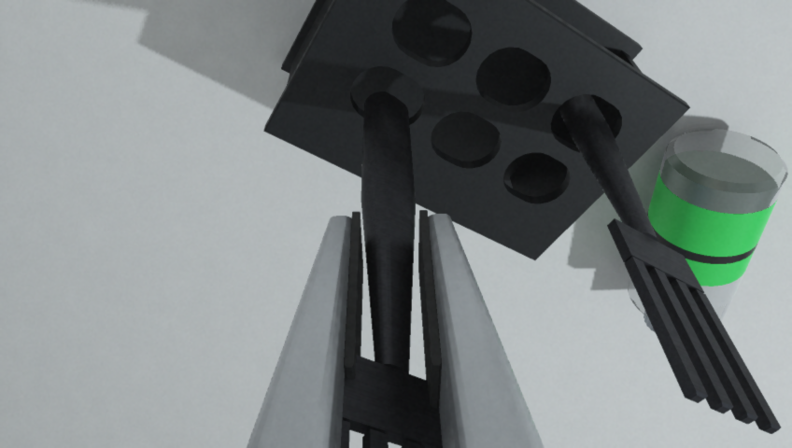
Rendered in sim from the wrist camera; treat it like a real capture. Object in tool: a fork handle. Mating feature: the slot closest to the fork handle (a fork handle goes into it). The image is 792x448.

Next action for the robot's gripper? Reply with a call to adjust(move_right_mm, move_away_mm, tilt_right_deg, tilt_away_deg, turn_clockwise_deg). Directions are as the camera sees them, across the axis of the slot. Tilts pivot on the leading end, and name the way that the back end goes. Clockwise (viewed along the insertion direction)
adjust(0.4, -0.6, 0, 0, 0)
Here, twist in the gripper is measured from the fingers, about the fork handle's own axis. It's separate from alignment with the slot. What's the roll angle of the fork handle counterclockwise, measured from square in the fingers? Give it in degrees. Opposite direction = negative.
-32
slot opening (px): [387, 98]
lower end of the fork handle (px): [386, 101]
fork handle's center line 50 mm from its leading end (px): [389, 238]
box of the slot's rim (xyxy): [350, 66, 424, 129]
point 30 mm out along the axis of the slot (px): [389, 171]
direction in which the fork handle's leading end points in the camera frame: [-0.02, -0.63, 0.78]
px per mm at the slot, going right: 4.2
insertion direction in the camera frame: [-0.02, -0.64, 0.77]
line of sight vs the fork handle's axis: 28°
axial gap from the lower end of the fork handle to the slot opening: 0.000 m
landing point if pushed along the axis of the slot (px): [386, 101]
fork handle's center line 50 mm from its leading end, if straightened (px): [388, 240]
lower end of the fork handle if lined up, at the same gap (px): [387, 99]
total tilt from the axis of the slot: 0°
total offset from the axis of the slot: 0.001 m
